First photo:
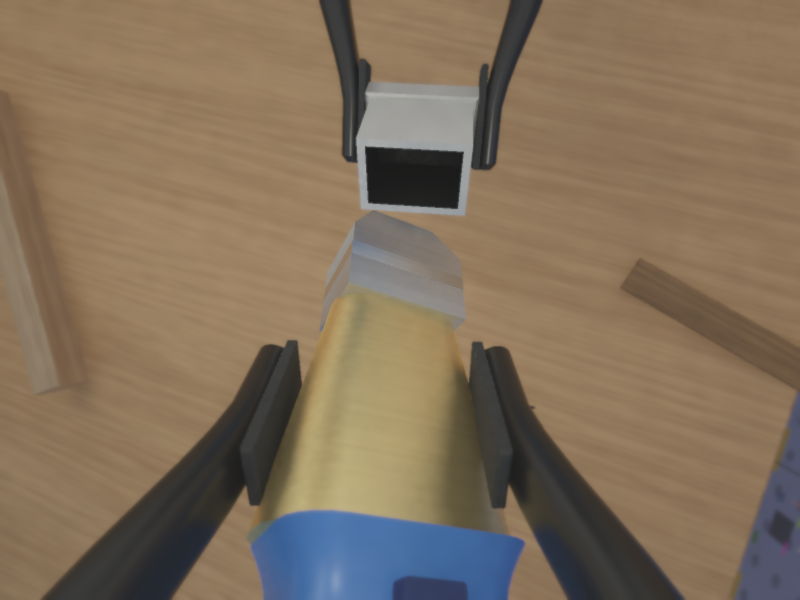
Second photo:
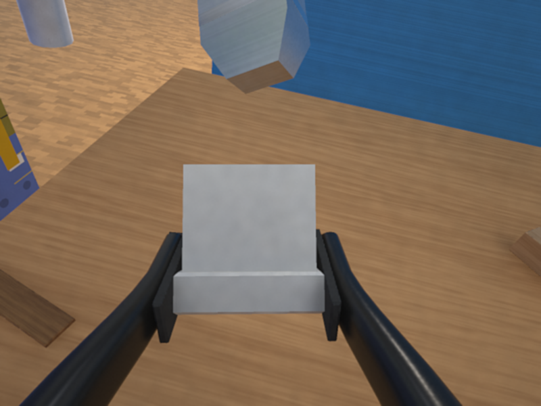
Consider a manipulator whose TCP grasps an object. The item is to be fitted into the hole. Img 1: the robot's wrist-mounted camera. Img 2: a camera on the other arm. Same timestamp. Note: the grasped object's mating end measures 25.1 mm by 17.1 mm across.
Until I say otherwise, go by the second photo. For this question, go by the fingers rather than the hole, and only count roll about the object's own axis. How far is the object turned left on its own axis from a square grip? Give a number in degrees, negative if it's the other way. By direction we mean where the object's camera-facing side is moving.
+26

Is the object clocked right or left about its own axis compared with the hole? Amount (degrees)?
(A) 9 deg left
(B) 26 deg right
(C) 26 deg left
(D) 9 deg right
C

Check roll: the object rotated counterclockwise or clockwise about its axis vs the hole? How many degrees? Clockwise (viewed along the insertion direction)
26 deg clockwise

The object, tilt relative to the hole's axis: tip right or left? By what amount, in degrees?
5 deg right

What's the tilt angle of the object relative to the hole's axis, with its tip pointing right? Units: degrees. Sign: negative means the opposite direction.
+5

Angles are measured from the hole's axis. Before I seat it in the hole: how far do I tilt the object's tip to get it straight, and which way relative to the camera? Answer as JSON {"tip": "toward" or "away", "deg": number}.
{"tip": "away", "deg": 5}

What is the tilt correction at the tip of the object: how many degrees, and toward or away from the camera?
5° away from the camera

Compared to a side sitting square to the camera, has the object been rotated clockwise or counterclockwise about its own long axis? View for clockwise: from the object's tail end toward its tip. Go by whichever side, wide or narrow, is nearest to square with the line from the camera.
Clockwise
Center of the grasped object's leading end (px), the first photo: [393, 235]
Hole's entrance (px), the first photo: [413, 178]
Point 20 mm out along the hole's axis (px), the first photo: [406, 222]
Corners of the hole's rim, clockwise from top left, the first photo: [364, 146], [463, 151], [457, 209], [367, 203]
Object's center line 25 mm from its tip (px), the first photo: [391, 319]
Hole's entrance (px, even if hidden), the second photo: [251, 171]
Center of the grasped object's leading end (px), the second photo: [260, 78]
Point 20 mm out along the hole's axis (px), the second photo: [251, 97]
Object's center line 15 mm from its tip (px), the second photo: [255, 28]
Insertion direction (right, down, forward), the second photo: [0.00, 1.00, -0.06]
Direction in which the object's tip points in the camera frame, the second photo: [0.10, 0.98, -0.15]
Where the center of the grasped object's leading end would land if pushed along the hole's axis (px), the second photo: [260, 171]
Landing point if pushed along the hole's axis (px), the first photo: [404, 178]

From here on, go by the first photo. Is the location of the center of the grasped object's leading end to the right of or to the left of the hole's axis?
Left
